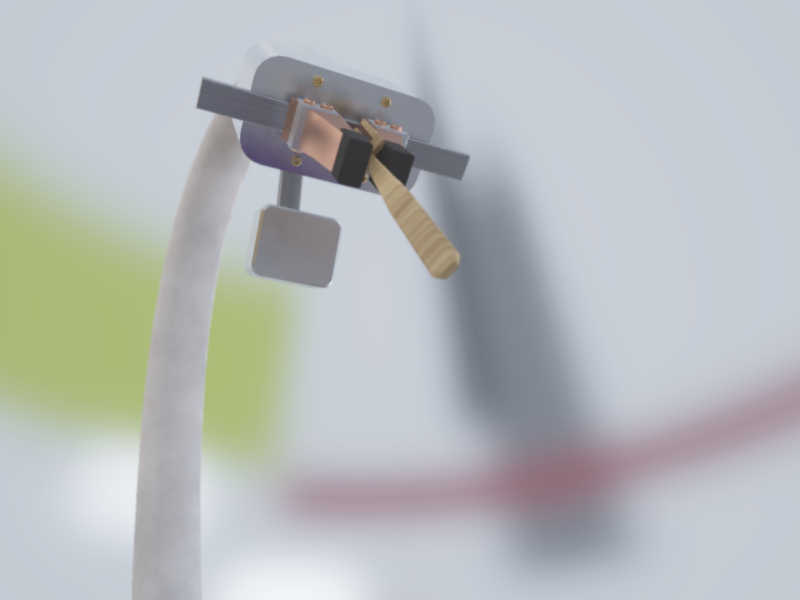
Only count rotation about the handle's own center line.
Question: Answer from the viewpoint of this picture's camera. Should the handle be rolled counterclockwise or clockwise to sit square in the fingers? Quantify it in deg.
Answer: 26° counterclockwise
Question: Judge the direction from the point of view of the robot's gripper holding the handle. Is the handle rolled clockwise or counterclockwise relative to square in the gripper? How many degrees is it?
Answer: 26° counterclockwise
